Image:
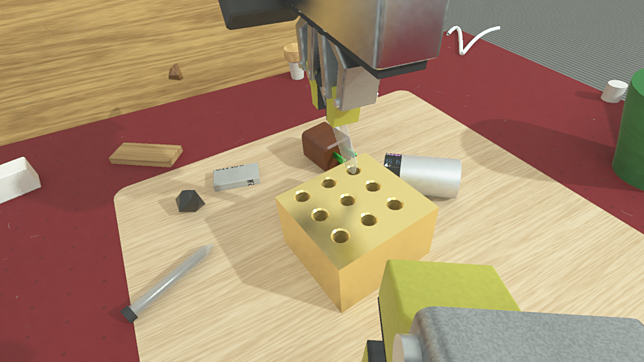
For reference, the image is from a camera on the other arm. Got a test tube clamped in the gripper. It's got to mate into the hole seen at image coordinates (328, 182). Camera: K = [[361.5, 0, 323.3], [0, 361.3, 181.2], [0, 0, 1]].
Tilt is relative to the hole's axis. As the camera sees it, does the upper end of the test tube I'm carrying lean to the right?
No

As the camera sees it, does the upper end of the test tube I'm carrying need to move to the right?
Yes

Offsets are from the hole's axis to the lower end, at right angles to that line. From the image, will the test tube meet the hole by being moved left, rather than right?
Yes

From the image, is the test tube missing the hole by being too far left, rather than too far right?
No

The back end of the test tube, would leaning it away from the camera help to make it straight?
No

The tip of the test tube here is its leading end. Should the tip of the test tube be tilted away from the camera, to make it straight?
Yes

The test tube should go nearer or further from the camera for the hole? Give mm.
Further, 3.6 mm.

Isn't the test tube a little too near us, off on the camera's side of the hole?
Yes
